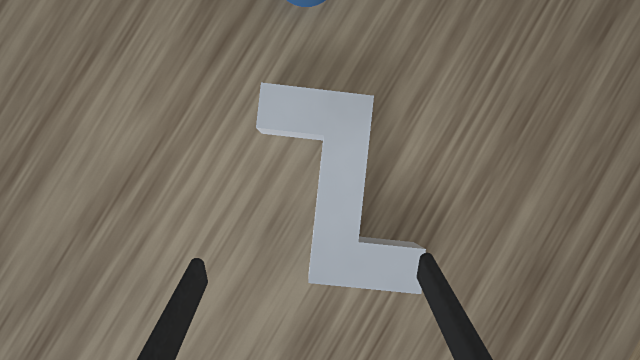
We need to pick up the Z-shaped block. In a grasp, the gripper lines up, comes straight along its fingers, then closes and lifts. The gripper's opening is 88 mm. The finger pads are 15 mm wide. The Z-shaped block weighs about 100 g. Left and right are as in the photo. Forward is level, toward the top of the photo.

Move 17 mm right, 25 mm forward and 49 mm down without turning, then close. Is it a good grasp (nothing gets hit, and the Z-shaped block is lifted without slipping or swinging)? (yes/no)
no

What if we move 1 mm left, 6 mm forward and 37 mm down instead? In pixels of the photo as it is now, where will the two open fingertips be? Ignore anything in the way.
(229, 241) and (392, 237)
